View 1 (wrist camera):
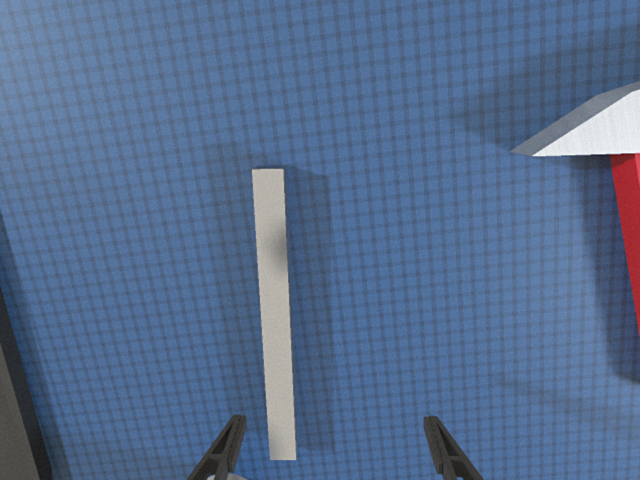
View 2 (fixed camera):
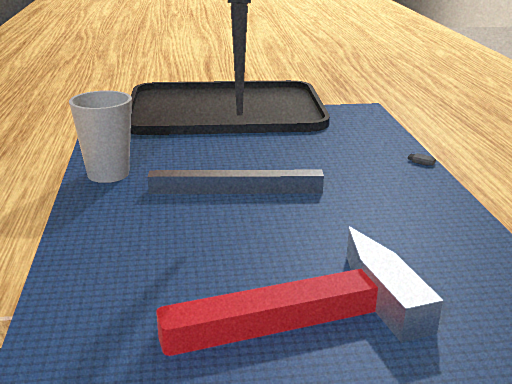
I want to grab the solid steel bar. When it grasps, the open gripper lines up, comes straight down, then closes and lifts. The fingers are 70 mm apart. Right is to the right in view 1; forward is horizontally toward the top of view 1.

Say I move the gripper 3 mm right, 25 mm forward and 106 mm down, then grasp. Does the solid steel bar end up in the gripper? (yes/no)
no
